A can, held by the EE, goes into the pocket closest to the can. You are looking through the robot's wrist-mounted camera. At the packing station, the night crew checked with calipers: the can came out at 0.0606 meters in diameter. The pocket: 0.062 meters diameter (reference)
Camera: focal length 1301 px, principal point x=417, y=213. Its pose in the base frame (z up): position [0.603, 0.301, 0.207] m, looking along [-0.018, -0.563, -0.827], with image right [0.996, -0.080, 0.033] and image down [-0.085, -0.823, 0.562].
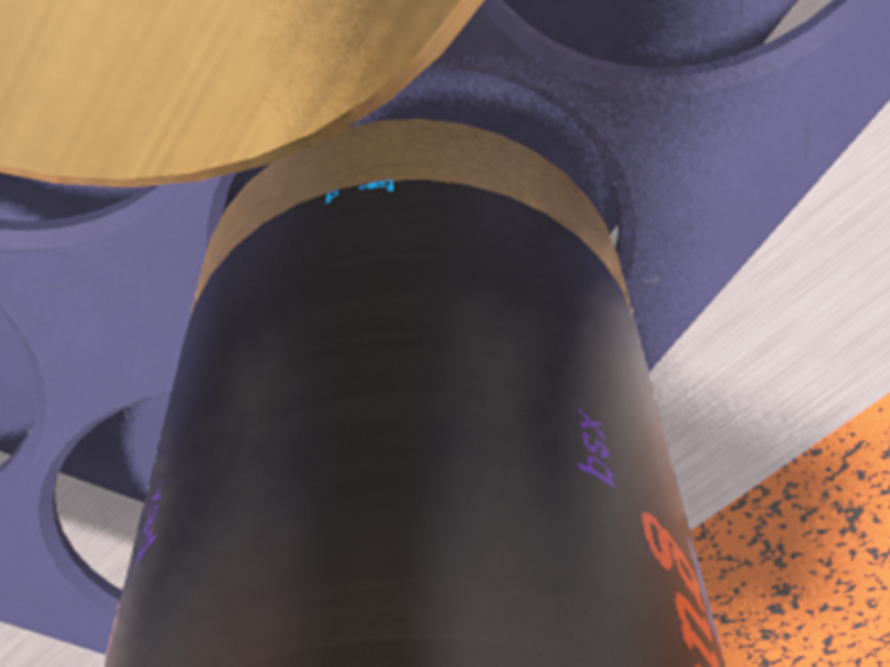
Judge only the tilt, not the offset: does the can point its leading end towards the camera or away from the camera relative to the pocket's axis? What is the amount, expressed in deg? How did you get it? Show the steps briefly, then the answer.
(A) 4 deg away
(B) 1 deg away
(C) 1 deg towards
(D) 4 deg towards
Leading end at x=411, y=300
50 mm back along its center line: x=413, y=553
If it were straight, that would be at x=424, y=572
The difference has a component of 19.1 px towards the camera
At about 6.0 px/mm, that's 19.1 / 6.0 = 3.2 mm
Its back end leans asin(3.2 / 50) = 4° that way, so its leading end points away from the camera
Answer: A
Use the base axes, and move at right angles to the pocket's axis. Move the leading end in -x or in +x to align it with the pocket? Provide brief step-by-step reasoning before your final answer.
Move right ≈ 2.1 mm, along [1.00, -0.04, 0.00]
Move away from the camera ≈ 1.0 mm, along [-0.04, -1.00, 0.00]
x: 2.1 × 1.0 + 1.0 × -0.04 = 2.1 mm
Answer: +x
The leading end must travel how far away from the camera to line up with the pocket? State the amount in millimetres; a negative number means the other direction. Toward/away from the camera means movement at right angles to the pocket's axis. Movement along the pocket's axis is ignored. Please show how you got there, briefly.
Leading end at x=411, y=300, pocket at x=422, y=252
Gap along the axis ≈ 13.1 mm
Pushed straight in, it lands at x=408, y=247
Its miss has a component of 5.3 px towards the camera
Scale that way ≈ 5.28 px/mm
Offset = 5.3 / 5.28 = 1.0 mm
Answer: 1.0
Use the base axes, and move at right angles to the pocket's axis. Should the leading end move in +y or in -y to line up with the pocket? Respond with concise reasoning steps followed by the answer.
Move right ≈ 2.1 mm, along [1.00, -0.04, 0.00]
Move away from the camera ≈ 1.0 mm, along [-0.04, -1.00, 0.00]
y: 2.1 × -0.04 + 1.0 × -1.0 = -1.1 mm
Answer: -y
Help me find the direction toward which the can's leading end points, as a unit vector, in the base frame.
[0.02, -0.06, -1.00]
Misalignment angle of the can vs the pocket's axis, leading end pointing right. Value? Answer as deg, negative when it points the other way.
1
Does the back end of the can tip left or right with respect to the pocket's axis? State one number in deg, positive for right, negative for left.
-1
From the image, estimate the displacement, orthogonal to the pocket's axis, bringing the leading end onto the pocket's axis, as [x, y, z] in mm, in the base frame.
[2.0, -1.1, 0.0]
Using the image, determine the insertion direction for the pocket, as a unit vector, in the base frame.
[0.00, 0.00, -1.00]
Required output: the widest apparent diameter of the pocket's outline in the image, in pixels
403
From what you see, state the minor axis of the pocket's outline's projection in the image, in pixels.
326
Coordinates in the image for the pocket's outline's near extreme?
x=413, y=73
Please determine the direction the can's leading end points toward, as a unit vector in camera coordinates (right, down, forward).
[-0.01, -0.51, 0.86]
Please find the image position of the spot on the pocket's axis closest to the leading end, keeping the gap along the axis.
x=425, y=304
